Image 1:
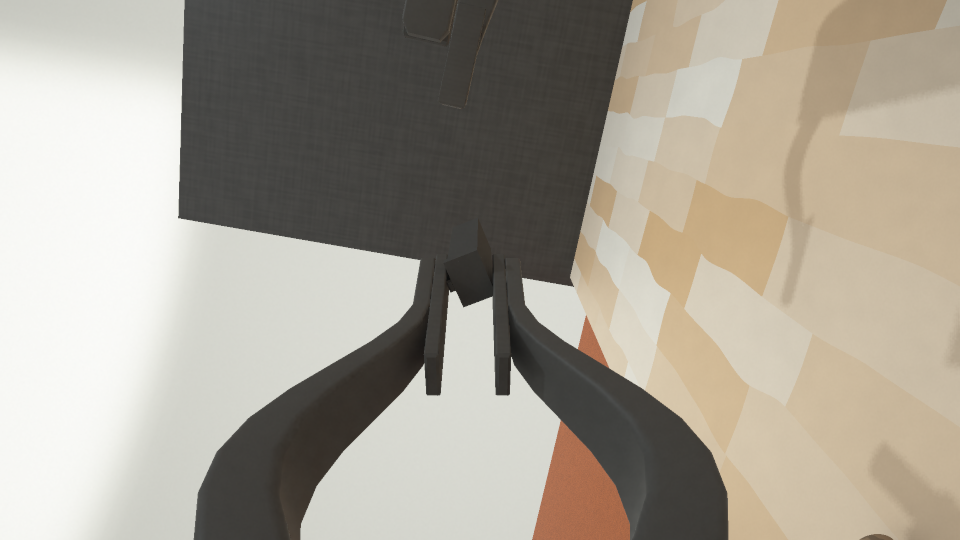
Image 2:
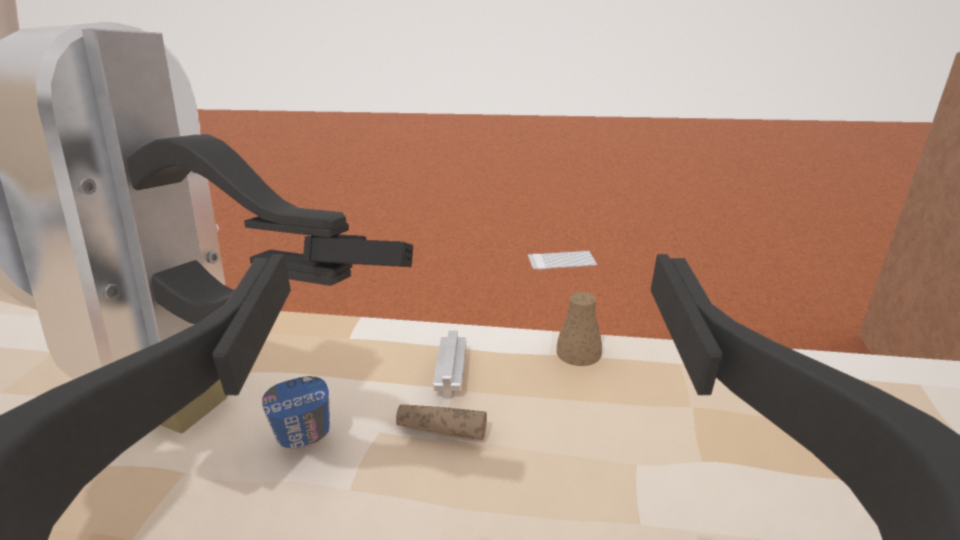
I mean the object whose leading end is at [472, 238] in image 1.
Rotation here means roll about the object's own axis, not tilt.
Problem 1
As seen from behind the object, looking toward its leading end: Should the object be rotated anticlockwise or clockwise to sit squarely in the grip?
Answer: Clockwise
